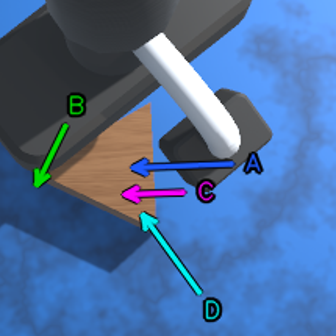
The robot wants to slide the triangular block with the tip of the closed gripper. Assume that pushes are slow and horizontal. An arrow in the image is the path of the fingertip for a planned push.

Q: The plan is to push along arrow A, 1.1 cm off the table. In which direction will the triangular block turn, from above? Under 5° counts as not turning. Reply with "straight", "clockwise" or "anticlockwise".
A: straight
